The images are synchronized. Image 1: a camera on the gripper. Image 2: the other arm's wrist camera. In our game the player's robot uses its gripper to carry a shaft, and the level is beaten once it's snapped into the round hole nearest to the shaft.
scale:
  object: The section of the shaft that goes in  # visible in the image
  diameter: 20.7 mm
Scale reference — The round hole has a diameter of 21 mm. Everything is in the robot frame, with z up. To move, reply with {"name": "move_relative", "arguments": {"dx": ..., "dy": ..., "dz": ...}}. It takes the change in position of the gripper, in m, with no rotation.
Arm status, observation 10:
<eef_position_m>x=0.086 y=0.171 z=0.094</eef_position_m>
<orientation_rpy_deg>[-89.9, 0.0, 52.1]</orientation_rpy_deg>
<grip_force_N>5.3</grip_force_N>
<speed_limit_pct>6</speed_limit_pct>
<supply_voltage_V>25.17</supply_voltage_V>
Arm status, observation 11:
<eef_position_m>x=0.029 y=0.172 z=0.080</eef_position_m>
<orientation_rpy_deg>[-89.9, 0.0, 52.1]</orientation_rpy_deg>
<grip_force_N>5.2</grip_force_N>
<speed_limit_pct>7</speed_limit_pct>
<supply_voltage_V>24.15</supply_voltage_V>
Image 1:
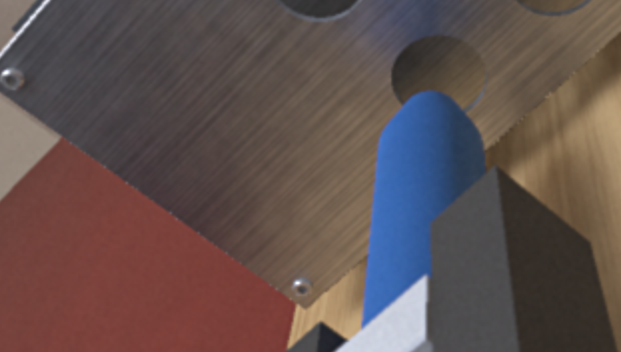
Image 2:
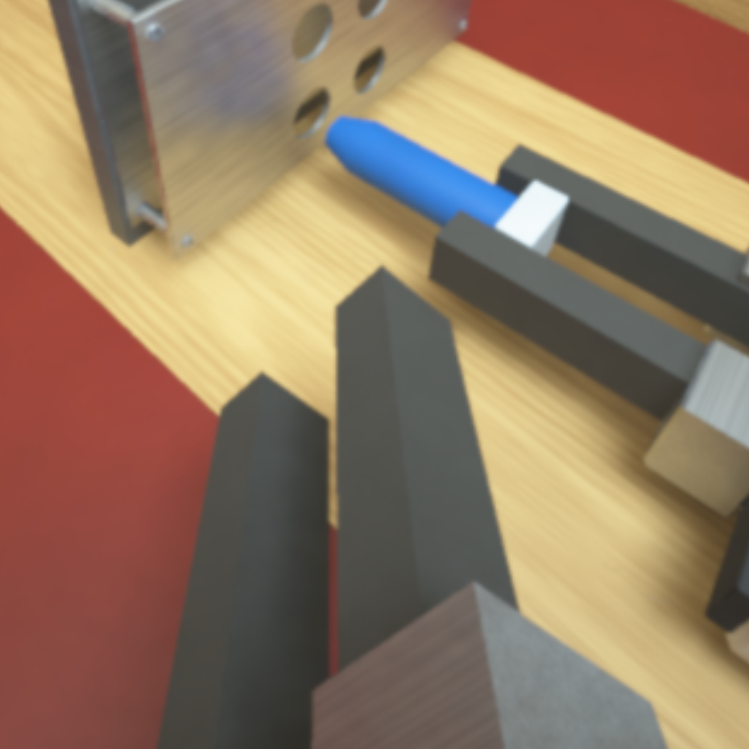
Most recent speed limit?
7%
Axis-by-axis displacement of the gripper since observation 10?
x=-0.057 y=0.001 z=-0.014
